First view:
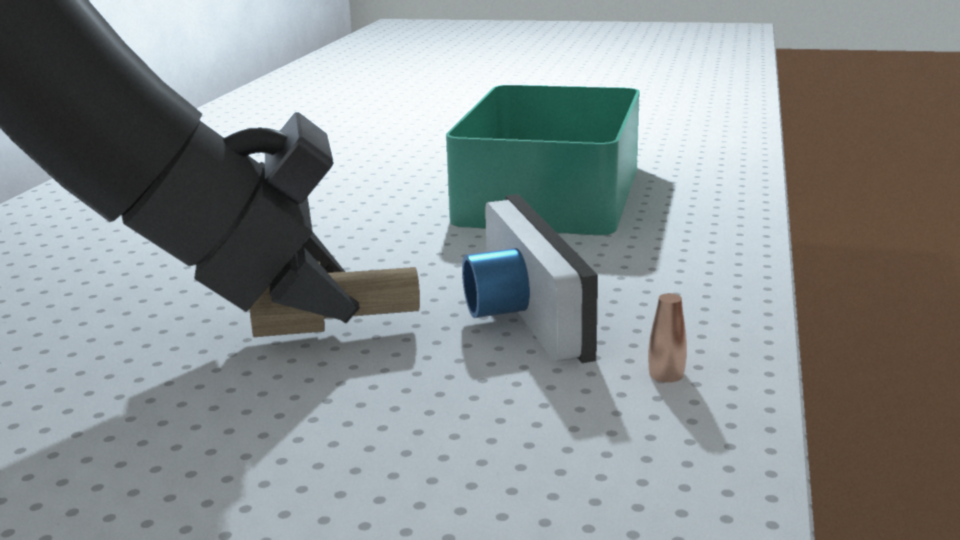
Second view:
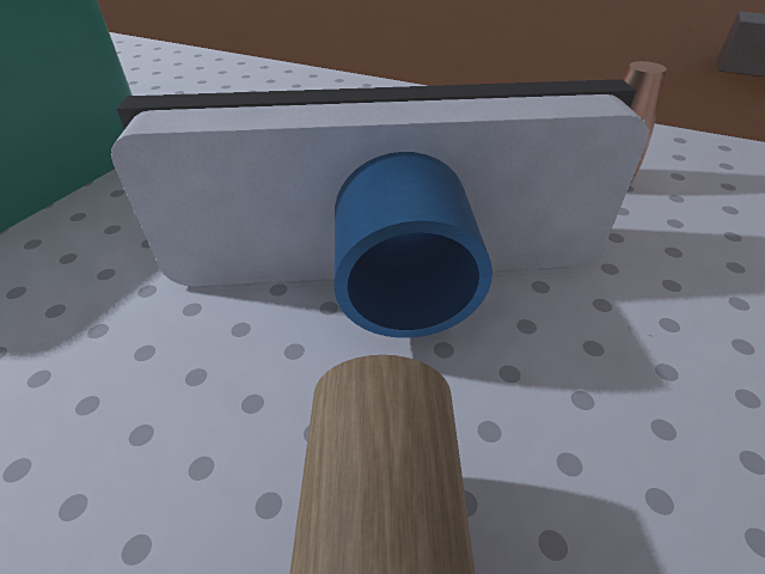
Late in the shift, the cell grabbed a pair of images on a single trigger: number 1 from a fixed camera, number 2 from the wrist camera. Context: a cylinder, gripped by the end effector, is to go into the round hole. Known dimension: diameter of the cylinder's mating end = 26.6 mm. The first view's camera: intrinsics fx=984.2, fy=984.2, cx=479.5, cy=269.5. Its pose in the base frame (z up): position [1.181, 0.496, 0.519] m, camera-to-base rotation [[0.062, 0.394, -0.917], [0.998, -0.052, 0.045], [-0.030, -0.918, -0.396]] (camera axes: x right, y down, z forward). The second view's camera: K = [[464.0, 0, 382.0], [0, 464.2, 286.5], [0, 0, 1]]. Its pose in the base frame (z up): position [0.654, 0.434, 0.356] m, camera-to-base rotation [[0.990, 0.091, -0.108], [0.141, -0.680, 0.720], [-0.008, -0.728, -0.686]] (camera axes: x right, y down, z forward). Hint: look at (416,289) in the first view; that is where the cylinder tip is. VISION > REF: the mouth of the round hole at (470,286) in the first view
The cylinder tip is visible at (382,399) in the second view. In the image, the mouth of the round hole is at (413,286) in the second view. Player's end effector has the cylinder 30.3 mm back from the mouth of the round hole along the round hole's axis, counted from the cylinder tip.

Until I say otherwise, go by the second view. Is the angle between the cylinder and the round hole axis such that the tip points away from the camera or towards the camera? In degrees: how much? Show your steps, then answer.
If it were straight, the cylinder would be seen about 57° from end-on
It's seen about 55° from end-on
Its rear end leans 57 - 55 = 2° towards the camera, so its tip points away from the camera
Final answer: 2 degrees away

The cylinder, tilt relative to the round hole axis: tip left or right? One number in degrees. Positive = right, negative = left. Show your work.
Tip at (382,399)
20 mm back along its center line: (382,503)
If it were straight, that would be at (391,505)
The difference has a component of 8.0 px left
At about 6.16 px/mm, that's 8.0 / 6.16 = 1.3 mm
Its rear end leans asin(1.3 / 20) = 4° that way, so its tip points right
Final answer: 4
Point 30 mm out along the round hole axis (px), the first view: (420,293)
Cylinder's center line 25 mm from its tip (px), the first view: (374,292)
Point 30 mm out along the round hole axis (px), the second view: (431,391)
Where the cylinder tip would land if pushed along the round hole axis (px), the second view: (373,291)
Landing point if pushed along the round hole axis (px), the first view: (466,282)

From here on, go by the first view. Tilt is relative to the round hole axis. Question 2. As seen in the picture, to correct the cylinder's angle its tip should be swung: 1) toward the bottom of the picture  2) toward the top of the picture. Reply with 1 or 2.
2

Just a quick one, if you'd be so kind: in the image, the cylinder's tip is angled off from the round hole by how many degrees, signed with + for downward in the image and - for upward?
+4°
